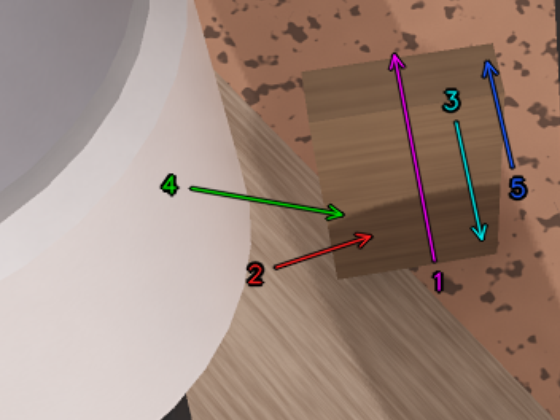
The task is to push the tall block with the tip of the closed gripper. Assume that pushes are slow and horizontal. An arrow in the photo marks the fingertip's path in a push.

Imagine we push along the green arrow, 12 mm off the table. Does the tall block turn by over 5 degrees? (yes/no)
no
